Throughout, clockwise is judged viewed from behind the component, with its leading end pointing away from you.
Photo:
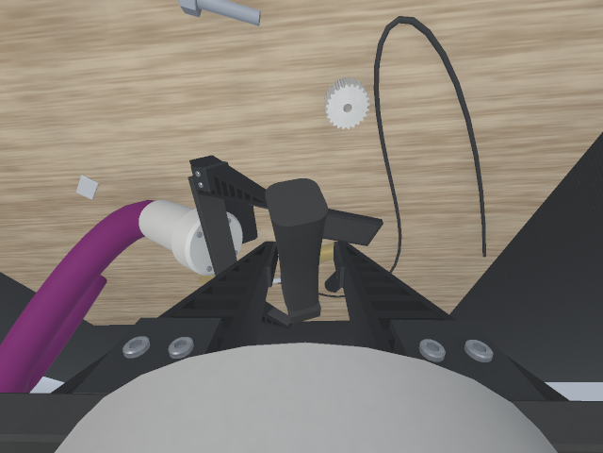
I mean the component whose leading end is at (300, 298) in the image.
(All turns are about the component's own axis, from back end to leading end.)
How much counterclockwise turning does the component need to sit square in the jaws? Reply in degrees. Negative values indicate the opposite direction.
-15.6
